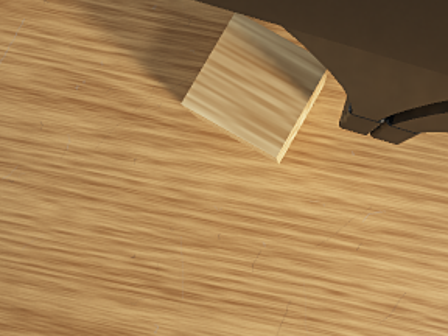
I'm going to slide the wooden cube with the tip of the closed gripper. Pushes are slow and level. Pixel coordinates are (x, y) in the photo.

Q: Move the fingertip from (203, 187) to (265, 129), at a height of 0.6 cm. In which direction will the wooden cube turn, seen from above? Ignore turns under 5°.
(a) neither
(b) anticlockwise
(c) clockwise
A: b
